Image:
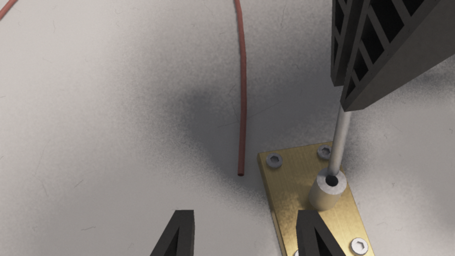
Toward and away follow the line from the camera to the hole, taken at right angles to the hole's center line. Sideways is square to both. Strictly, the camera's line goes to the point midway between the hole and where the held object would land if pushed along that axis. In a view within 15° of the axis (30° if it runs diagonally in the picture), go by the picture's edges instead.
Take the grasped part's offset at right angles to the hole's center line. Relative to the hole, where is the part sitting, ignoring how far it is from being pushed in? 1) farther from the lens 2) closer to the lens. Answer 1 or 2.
1

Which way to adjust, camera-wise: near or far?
Near.

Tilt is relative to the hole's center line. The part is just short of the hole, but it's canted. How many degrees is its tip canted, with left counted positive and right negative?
-9°

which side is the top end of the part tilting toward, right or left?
left

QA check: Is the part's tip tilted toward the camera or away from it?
The tip is tilted 4° toward the camera.

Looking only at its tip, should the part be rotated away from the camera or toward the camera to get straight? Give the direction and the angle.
Away from the camera, 4°
